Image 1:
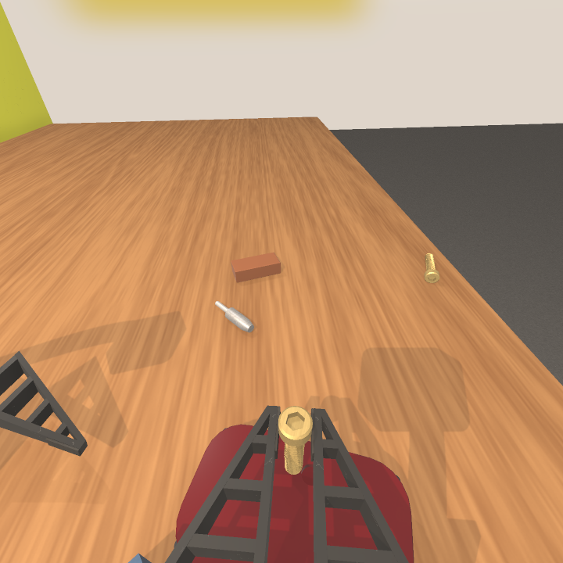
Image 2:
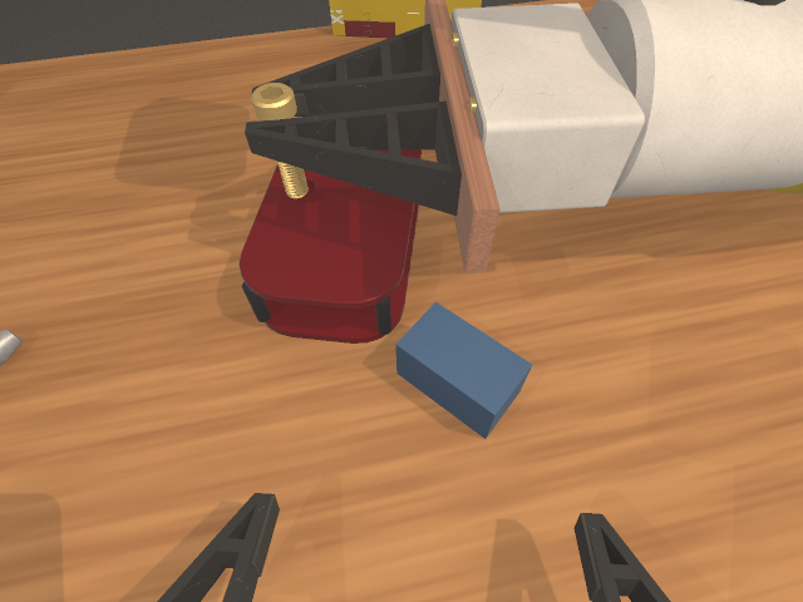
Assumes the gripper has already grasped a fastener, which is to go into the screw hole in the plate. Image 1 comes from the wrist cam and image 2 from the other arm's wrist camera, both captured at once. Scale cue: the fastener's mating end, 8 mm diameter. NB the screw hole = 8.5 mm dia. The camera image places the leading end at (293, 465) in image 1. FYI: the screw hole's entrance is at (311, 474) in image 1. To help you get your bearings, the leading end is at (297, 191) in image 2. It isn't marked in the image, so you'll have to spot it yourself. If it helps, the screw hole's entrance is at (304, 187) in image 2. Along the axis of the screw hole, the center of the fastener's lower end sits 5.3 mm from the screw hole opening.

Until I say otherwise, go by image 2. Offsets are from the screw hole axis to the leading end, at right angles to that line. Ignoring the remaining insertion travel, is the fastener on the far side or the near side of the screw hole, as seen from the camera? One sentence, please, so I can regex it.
It is on the near side.

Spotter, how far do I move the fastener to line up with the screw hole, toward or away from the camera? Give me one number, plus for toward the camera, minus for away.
-7.4 mm

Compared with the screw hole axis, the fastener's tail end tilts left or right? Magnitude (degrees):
0°

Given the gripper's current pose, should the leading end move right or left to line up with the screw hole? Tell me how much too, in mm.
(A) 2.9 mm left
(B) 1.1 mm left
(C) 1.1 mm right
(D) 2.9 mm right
D

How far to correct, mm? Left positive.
-2.9 mm
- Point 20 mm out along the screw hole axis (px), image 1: (313, 455)
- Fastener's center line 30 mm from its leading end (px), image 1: (294, 431)
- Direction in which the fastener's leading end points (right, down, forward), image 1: [0.01, 0.79, 0.61]
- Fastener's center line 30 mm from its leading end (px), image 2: (277, 117)
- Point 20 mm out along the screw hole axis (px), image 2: (294, 142)
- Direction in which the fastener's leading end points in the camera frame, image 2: [0.02, 0.57, 0.82]
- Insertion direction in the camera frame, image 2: [0.01, 0.57, 0.82]
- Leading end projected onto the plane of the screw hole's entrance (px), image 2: (300, 202)
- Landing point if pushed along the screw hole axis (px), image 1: (293, 469)

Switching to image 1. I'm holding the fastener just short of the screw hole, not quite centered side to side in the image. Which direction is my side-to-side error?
Leftward.

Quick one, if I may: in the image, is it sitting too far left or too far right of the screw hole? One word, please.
left
